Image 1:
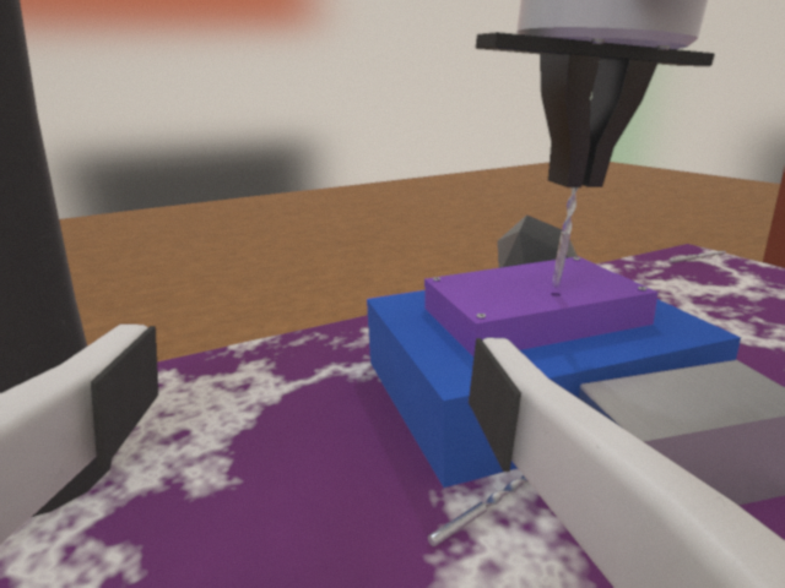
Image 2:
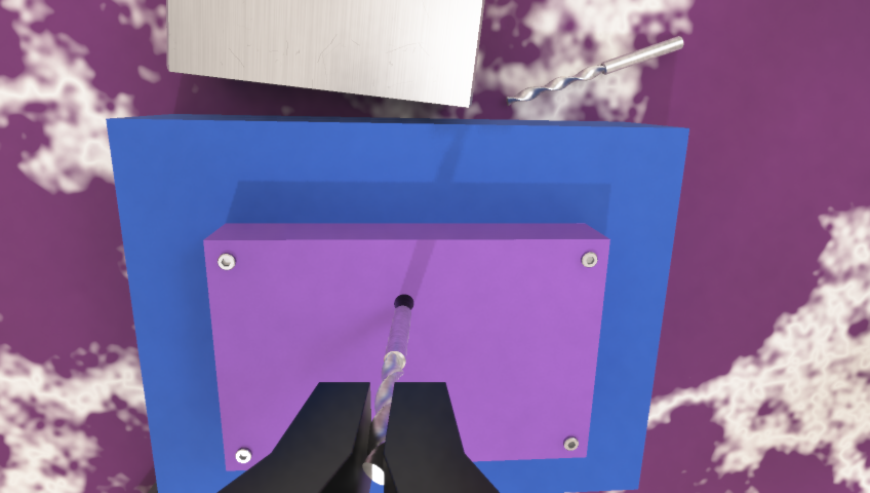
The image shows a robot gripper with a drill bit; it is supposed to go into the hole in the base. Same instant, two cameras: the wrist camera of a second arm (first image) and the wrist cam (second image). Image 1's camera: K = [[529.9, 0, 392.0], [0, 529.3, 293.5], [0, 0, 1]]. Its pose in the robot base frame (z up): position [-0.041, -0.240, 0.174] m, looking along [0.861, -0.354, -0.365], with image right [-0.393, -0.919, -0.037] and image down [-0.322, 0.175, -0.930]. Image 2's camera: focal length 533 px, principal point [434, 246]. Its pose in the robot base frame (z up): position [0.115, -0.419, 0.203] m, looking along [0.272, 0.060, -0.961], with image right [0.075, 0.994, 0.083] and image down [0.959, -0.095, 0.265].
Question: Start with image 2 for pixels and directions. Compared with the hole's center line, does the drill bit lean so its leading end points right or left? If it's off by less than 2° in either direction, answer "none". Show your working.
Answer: Leading end at [402, 313]
50 mm back along its center line: [385, 412]
If it were straight, that would be at [410, 425]
The difference has a component of 23.5 px left
At about 5.84 px/mm, that's 23.5 / 5.84 = 4.0 mm
Its back end leans asin(4.0 / 50) = 5° that way, so its leading end points right
=> Right

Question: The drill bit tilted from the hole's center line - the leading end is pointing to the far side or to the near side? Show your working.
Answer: If it were straight, the drill bit would be seen about 23° from end-on
It's seen about 20° from end-on
Its back end leans 23 - 20 = 3° to the near side, so its leading end points to the far side
=> Far side

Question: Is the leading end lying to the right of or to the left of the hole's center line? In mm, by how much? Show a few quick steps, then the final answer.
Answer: Leading end at [402, 313], hole at [404, 303]
Gap along the axis ≈ 4.3 mm
Pushed straight in, it lands at [402, 307]
Its miss has a component of 1.8 px left
Scale that way ≈ 3.71 px/mm
Offset = 1.8 / 3.71 = 0.5 mm
=> 0.5 mm left

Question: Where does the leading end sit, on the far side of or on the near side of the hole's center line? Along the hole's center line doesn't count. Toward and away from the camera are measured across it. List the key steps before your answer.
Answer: Image 2: leading end at [402, 313], hole at [404, 303]
Image 1: leading end at [555, 286], hole at [555, 294]
Let g be the gap along the axis, d the offset away from image 2's camera, and s the offset to the right in image 2
s ≈ -0.5 mm
In image 2 it looks 2.6 mm out along the axis: 0.37 g + 0.93 d = 2.6
In image 1 it looks 4.4 mm out along the axis: 0.93 g + 0.28 d - 0.23 s = 4.4
Solving: g = 4.3 mm, d = 1.1 mm
=> Far side

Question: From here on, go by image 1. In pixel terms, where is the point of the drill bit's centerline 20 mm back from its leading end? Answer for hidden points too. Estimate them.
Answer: [562, 250]

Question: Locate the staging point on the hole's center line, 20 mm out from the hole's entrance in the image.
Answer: [558, 258]

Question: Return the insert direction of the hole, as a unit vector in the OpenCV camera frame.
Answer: [0.04, 0.93, 0.36]

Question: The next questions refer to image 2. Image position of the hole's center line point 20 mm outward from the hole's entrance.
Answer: [406, 335]

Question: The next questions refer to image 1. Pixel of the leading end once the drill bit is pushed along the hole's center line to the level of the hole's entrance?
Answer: [555, 293]
